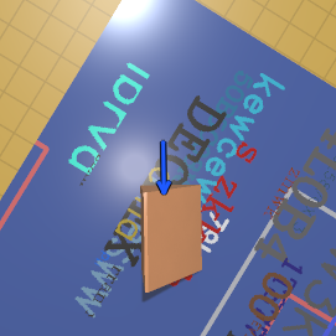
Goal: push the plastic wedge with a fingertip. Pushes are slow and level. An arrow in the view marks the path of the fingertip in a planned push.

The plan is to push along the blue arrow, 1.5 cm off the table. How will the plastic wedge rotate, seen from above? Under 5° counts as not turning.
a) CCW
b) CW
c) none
c
